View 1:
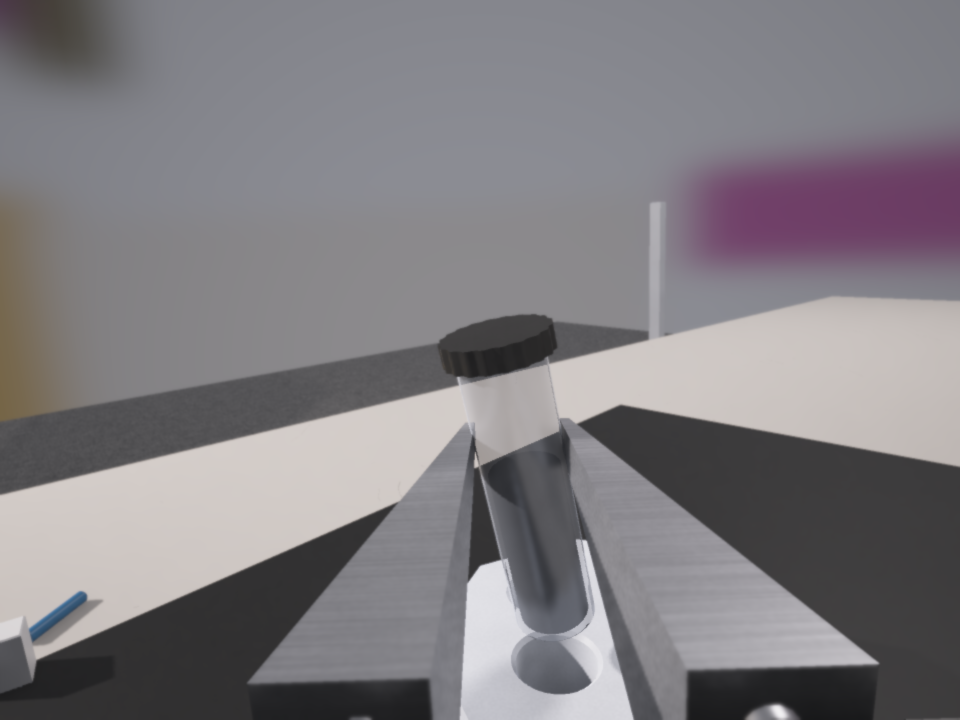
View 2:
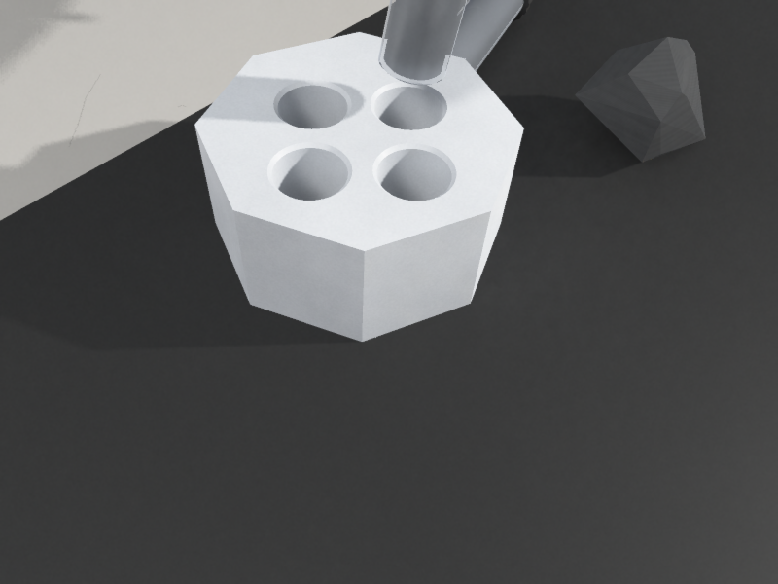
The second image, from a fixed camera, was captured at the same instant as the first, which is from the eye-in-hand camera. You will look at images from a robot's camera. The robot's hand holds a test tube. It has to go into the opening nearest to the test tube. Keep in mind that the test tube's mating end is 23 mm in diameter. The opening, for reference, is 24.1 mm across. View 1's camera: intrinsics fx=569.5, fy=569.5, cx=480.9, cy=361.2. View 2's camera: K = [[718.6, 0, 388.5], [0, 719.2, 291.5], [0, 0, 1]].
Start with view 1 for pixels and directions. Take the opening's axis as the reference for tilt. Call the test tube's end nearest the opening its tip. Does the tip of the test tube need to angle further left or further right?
Further left
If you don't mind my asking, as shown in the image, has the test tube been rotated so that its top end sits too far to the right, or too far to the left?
Its top end sits 8.4° too far to the left.
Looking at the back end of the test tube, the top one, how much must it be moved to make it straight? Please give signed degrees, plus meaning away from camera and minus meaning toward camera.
+6.4°
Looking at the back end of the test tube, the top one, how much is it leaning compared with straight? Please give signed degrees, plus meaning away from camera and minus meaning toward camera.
-6.4°
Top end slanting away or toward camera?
toward
